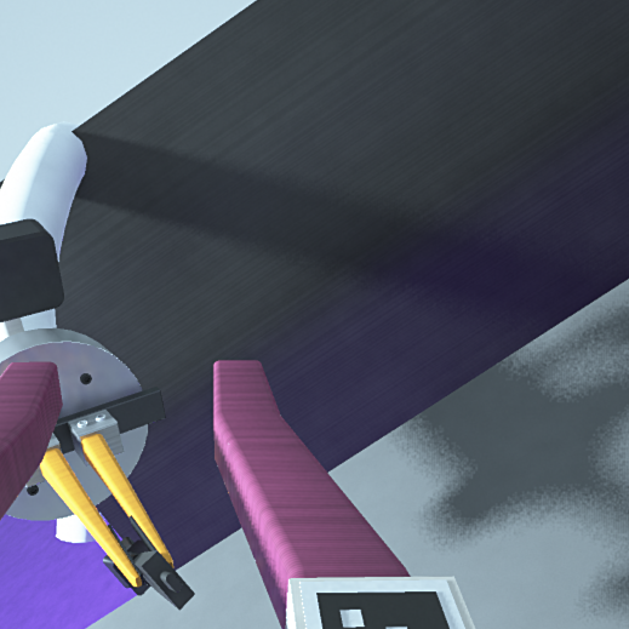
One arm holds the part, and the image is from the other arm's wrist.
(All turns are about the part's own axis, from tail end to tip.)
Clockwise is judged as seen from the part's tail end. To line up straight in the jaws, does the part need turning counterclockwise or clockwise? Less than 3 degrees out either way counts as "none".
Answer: counterclockwise

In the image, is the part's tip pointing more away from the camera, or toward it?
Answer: toward
